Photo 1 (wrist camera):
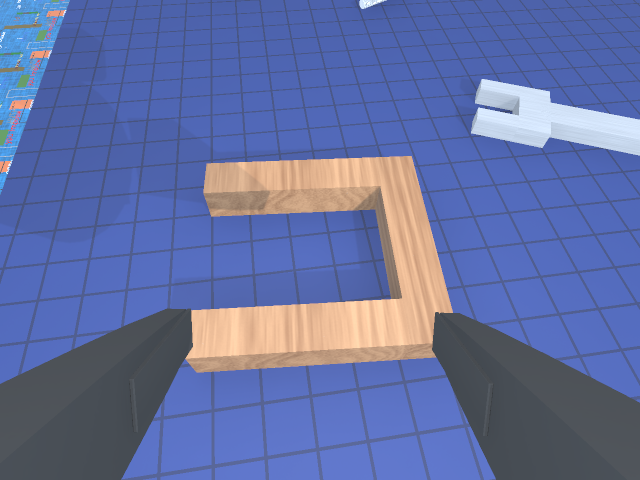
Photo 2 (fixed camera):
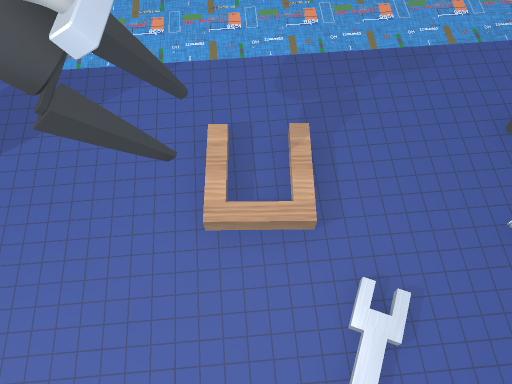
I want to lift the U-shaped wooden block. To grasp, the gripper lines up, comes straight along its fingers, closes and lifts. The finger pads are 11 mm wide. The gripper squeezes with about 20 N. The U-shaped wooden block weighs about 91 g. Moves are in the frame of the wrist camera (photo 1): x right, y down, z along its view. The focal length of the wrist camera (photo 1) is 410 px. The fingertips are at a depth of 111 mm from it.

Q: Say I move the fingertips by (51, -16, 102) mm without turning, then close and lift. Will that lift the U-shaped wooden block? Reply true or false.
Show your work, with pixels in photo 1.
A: Open fingertips: (351, 255) and (476, 257)
Their height above the table: 16 mm
Way in: clear.
The fingers overlap it by 13 mm from their tips.
Width at the pads: 23 mm
Once gripped, the pads press on it head-on.
Weight: about 91 g
Center of mass: (337, 250)
The pads can hold that.
Answer: true
